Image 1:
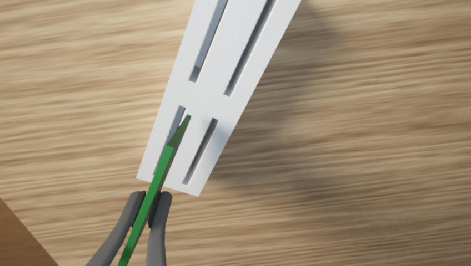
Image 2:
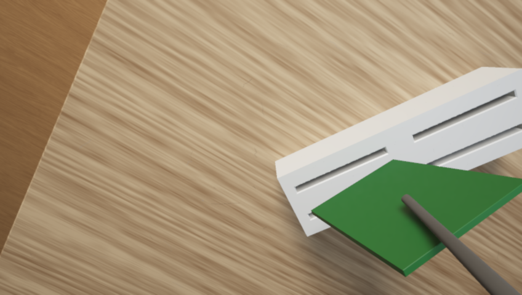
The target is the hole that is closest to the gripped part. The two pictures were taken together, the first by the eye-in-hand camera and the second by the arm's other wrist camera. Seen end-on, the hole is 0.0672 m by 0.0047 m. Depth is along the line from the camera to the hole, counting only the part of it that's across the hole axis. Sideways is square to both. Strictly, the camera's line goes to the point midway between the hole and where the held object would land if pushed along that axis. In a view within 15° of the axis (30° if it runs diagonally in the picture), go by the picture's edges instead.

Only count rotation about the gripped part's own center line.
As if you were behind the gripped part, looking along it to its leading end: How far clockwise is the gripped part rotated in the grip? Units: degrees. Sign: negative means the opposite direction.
22.9
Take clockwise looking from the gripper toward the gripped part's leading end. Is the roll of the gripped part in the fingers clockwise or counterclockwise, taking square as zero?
Clockwise
